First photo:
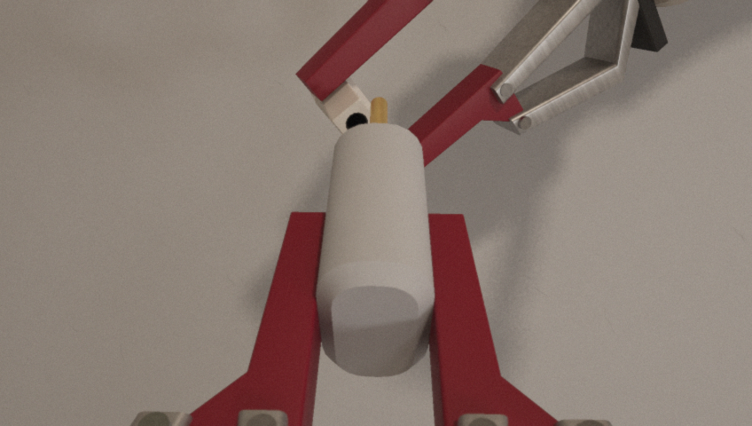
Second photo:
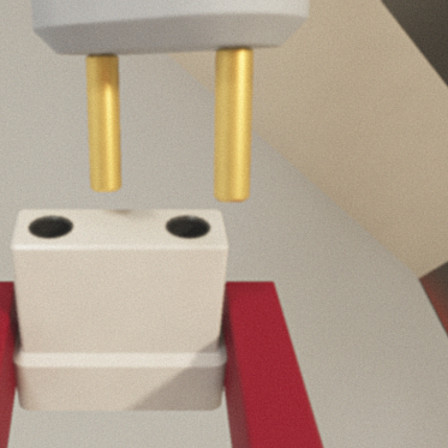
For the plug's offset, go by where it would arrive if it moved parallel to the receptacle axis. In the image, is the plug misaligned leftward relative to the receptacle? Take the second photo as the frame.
No

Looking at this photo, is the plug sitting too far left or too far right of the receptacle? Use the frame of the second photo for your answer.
It's sitting too far right.

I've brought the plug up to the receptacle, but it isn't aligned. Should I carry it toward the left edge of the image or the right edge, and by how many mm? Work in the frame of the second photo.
The left edge, 6.1 mm

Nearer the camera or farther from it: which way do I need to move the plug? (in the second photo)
Farther from it.

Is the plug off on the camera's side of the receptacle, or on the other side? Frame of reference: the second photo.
the camera's side

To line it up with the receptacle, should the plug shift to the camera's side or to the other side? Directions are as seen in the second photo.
the other side

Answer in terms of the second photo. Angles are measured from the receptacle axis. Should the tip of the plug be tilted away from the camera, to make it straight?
Yes

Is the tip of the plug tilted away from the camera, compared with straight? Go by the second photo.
No

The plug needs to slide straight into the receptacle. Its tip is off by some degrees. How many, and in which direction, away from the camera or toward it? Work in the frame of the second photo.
20 degrees, toward the camera.

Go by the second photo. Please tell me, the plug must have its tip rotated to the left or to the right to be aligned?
To the left.

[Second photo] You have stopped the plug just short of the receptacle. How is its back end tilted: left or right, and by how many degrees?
Left, 2°

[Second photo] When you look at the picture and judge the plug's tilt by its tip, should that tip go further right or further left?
The tip should go further left.
